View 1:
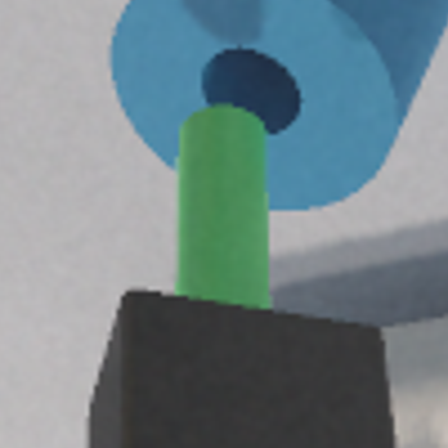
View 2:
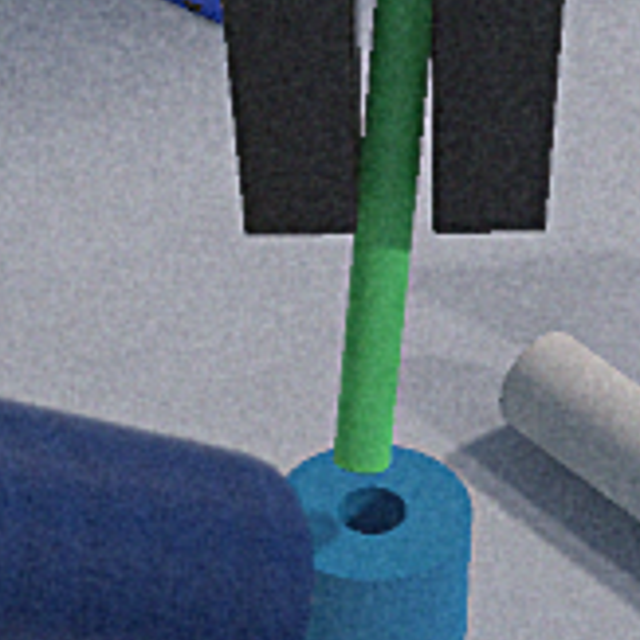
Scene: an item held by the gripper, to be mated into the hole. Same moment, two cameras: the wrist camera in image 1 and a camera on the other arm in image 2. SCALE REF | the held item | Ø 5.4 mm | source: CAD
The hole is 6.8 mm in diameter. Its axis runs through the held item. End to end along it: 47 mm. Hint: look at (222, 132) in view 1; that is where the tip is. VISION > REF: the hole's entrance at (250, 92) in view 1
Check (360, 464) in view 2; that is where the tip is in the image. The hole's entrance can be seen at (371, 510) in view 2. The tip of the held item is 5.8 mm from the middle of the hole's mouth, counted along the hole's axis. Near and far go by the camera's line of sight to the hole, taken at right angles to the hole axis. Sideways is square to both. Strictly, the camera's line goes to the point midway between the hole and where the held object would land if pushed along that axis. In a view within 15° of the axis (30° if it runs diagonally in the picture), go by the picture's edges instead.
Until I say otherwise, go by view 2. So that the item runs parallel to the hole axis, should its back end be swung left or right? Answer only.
left

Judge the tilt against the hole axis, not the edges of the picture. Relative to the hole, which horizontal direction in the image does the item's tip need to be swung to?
Right

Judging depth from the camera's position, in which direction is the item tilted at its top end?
Away from the camera's position

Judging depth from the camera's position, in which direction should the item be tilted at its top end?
Toward the camera's position

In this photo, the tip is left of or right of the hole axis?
left

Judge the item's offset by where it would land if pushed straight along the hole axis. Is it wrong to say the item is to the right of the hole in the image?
Yes
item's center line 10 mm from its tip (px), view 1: (222, 259)
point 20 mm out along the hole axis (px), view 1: (135, 295)
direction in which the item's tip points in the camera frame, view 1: [0.01, -0.70, 0.71]
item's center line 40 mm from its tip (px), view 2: (403, 24)
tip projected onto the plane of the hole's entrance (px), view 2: (360, 511)
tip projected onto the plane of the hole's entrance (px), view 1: (252, 78)

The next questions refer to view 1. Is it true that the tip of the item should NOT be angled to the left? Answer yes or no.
yes

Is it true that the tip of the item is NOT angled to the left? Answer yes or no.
no
